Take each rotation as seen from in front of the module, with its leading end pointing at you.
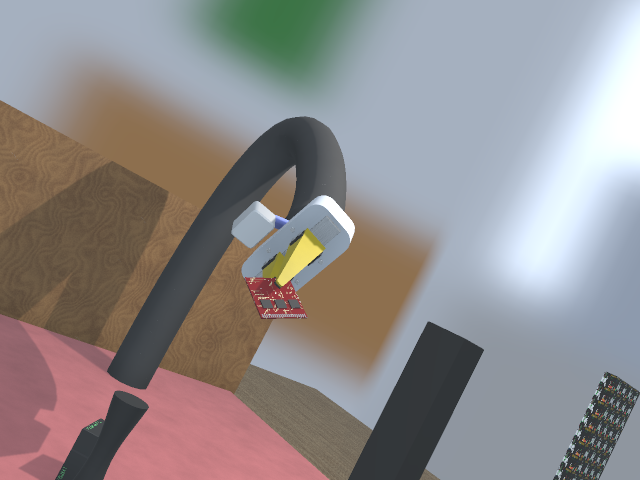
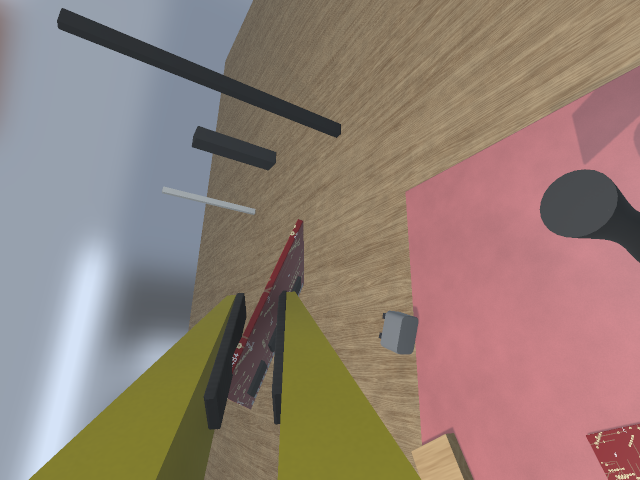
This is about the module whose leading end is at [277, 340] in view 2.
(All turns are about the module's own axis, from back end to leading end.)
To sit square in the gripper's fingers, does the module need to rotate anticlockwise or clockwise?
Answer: Clockwise
